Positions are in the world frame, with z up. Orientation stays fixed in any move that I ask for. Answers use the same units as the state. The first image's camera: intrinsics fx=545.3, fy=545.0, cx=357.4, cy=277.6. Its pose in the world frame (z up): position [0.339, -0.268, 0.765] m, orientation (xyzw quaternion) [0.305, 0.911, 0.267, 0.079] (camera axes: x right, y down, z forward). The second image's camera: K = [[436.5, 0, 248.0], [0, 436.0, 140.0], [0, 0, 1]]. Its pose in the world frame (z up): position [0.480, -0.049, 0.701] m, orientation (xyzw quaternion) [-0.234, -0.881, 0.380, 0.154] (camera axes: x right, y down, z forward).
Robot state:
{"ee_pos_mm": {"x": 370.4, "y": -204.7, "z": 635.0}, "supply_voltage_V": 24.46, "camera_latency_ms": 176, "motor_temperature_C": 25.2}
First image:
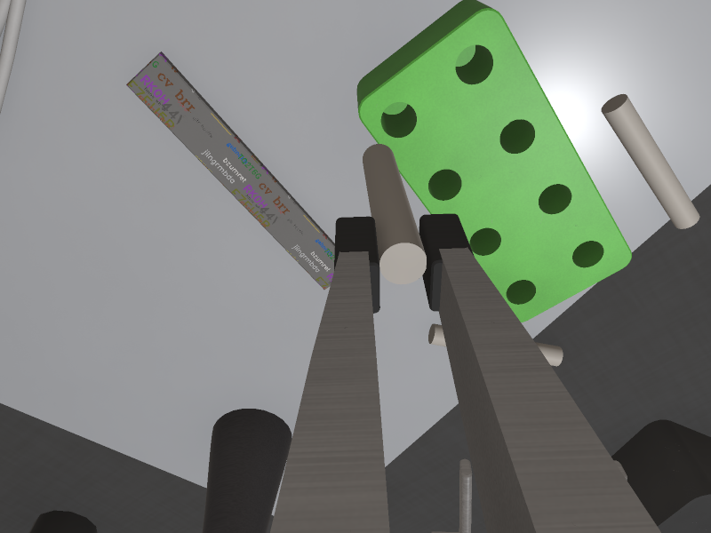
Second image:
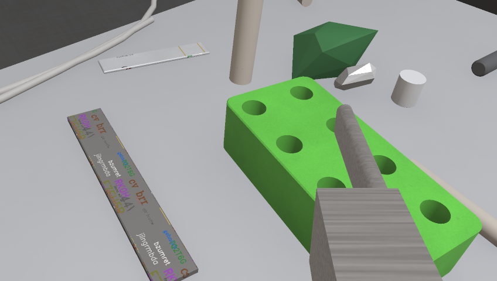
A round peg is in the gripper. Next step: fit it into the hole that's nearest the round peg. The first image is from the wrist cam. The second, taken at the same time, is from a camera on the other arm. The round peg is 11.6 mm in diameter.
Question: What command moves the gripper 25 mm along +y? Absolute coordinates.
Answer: {"x": 370.4, "y": -179.7, "z": 635.0}

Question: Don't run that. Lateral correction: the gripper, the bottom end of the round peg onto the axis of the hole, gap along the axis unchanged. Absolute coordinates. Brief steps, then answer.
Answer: Now at {"x": 370.4, "y": -204.7, "z": 635.0}
Move by {"x": -11.7, "y": -0.6, "z": 0.0}
x: 370.4 - 11.7 = 358.7
y: -204.7 - 0.6 = -205.3
z: 635.0 + 0.0 = 635.0
=> {"x": 358.7, "y": -205.3, "z": 635.0}
